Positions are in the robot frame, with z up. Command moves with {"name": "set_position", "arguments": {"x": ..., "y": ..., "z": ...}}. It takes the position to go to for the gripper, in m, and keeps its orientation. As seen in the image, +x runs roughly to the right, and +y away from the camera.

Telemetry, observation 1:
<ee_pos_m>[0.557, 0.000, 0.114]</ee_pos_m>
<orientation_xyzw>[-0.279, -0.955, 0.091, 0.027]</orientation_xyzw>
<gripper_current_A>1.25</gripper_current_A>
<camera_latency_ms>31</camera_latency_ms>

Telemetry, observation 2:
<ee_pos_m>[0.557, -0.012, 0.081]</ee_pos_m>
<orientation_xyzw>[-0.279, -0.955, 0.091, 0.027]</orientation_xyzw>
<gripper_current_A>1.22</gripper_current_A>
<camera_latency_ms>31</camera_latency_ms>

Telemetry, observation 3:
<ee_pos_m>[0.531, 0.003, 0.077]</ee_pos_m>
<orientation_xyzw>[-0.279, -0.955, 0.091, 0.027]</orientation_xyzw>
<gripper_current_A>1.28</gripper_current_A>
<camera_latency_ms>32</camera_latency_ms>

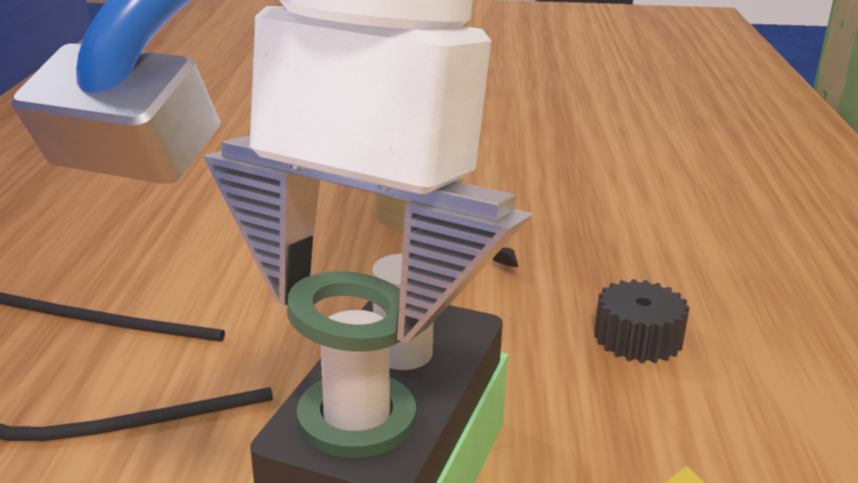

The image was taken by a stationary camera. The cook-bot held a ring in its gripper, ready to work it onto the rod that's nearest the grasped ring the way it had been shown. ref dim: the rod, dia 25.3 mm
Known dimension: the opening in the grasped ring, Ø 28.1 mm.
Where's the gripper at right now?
[0.531, 0.003, 0.077]

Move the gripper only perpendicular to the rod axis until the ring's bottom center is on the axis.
{"name": "set_position", "arguments": {"x": 0.533, "y": 0.003, "z": 0.077}}

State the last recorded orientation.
[-0.279, -0.955, 0.091, 0.027]
